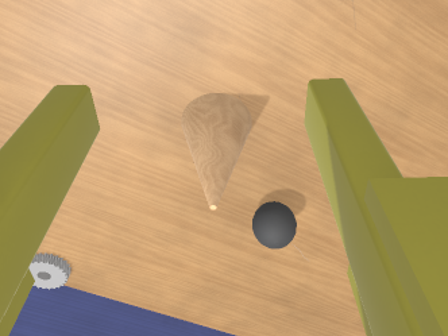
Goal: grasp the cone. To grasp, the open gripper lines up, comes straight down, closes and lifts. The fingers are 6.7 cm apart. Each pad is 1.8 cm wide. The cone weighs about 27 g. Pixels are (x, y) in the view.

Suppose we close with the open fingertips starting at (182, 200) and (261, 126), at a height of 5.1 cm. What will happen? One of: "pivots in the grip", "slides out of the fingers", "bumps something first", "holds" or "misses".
holds
